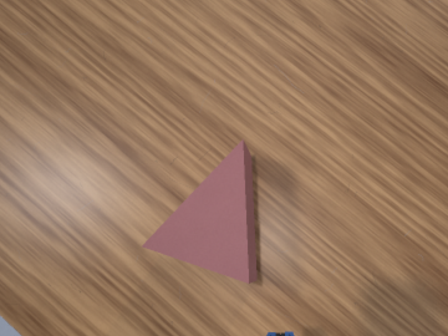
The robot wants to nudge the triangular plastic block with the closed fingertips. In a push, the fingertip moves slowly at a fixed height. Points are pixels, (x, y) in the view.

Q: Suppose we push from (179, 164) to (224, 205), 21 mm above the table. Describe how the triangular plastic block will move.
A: It slides, and turns clockwise by about 35° (seen from above).
